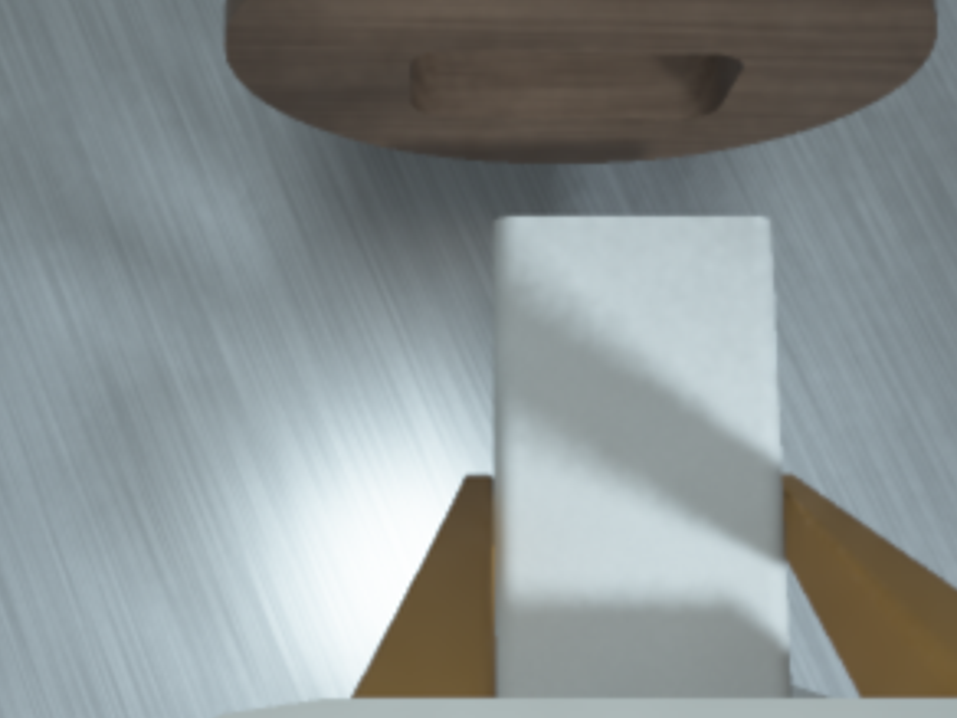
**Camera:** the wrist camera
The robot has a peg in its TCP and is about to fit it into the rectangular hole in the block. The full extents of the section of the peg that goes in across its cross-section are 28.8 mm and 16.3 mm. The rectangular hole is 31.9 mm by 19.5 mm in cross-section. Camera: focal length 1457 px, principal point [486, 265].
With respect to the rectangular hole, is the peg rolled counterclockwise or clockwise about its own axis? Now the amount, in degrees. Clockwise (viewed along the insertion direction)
2 degrees counterclockwise

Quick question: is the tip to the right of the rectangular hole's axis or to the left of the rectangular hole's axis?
right

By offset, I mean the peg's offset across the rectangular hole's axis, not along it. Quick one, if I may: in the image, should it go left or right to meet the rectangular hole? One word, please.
left

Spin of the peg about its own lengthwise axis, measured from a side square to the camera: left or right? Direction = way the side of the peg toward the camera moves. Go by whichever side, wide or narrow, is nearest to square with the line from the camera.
right

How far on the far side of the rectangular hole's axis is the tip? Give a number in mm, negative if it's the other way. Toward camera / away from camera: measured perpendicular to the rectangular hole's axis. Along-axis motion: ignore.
14.9

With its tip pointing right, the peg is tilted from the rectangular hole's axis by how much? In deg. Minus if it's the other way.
0

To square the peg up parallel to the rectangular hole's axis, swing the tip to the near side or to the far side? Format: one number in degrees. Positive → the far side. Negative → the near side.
0

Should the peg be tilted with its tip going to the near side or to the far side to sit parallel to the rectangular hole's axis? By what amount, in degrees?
0 degrees

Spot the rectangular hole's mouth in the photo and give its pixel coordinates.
[571, 87]

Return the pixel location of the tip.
[626, 235]

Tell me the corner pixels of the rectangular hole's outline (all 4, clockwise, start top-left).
[409, 49], [751, 54], [712, 119], [411, 115]

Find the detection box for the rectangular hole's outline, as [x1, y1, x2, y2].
[409, 49, 751, 119]

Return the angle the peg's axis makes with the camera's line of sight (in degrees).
77

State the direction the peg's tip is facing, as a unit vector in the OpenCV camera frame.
[0.00, -0.98, 0.21]

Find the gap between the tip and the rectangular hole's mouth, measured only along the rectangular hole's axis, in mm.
11.7

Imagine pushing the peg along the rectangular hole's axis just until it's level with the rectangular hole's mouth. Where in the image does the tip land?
[624, 131]

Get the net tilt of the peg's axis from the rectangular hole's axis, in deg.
0
